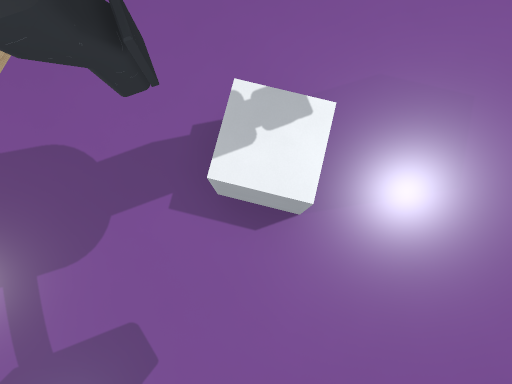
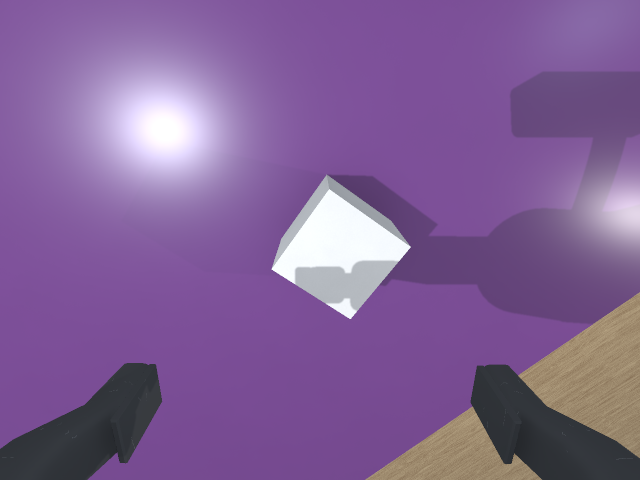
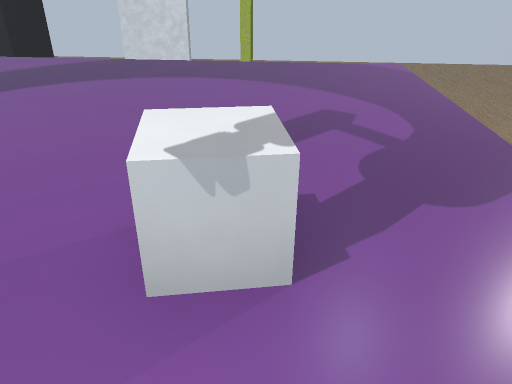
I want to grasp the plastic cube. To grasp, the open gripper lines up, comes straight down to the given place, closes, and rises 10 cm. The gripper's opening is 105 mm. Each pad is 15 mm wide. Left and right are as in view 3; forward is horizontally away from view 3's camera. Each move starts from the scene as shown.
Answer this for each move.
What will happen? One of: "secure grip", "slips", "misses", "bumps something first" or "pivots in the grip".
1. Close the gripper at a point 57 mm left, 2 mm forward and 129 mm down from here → bumps something first
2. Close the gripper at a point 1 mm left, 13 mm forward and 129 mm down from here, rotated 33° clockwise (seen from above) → secure grip
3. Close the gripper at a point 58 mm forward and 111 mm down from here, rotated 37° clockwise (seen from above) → misses
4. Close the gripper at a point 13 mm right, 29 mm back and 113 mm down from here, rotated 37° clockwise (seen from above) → misses
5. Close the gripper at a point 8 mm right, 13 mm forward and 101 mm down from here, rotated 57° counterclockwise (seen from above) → secure grip
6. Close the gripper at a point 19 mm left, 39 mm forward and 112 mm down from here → slips
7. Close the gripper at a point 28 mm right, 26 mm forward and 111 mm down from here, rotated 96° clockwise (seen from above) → slips
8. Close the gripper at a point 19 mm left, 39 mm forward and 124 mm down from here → slips
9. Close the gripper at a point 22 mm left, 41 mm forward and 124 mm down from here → slips
